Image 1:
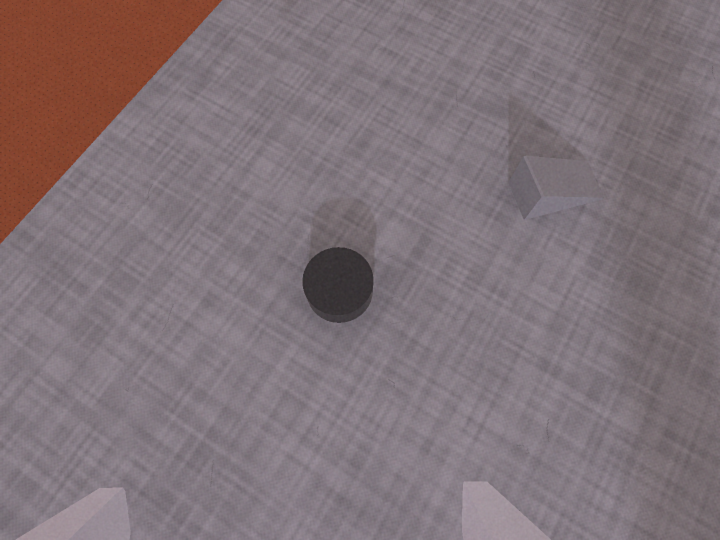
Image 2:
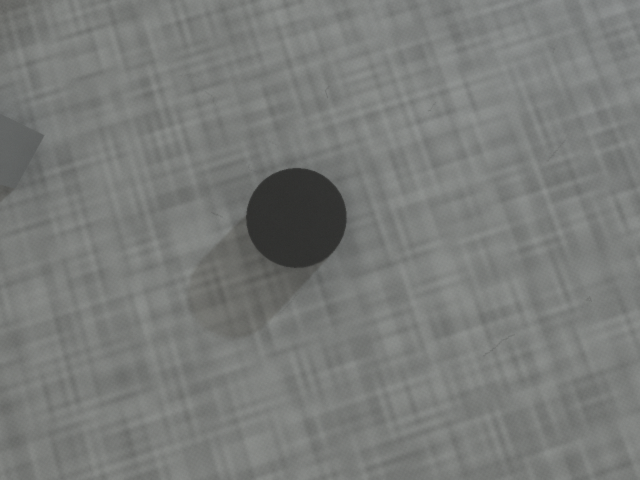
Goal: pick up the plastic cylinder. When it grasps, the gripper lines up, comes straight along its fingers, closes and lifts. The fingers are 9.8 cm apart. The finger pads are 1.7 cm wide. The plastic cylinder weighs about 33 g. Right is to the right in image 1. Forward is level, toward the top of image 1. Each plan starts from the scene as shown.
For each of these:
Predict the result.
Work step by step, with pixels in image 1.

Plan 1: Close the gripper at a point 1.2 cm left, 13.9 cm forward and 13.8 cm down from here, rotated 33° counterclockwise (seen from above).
Open fingertips: (250, 283) and (375, 206)
Their height above the table: 2.3 cm
Way in: clear.
The fingers overlap it by 0.5 cm from their tips.
They only catch its edge, so the first finger pushes it aside.
Answer: A finger catches its edge, and pushes it aside.

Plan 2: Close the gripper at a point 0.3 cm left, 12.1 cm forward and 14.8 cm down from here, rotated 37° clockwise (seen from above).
Open fingertips: (272, 234) and (389, 316)
Their height above the table: 1.3 cm
Way in: clear.
The fingers overlap it by 1.6 cm from their tips.
Width at the pads: 4.5 cm
Once gripped, the pads press on it head-on.
Weight: about 33 g
Center of mass: (338, 285)
The pads can hold that.
Answer: It's held firmly, and lifts cleanly.

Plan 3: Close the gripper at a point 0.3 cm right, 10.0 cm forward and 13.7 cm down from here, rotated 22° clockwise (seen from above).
Open fingertips: (265, 273) and (408, 327)
Their height above the table: 2.4 cm
Way in: clear.
The fingers overlap it by 0.3 cm from their tips.
They meet a corner or a slope.
That's too steep for friction to hold.
Answer: It slips out as the fingers close.

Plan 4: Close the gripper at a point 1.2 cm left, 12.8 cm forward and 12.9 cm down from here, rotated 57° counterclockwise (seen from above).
Open fingertips: (266, 317) and (353, 194)
Their height above the table: 3.2 cm
Way in: clear.
Between the pads: nothing. They close 0.6 cm short of it.
Answer: The fingers miss it, and close on air.

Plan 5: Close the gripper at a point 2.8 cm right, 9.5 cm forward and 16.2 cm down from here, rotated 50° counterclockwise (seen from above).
Open fingertips: (327, 373) and (418, 263)
Their height above the table: -0.1 cm
Way in: a finger hits the table at (432, 264).
Answer: A finger hits the table on the way in.
